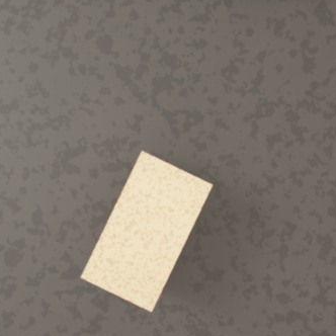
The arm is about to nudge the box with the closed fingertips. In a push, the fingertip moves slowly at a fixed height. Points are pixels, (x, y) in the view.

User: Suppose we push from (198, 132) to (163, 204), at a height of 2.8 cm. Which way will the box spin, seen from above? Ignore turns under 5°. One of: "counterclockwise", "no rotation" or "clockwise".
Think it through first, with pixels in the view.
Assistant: In the view, it goes mostly down.
The center of mass is at (149, 227).
The push's line passes through the center of mass.
Pushing down, through the center of mass, slides it with almost no turn.
Answer: no rotation
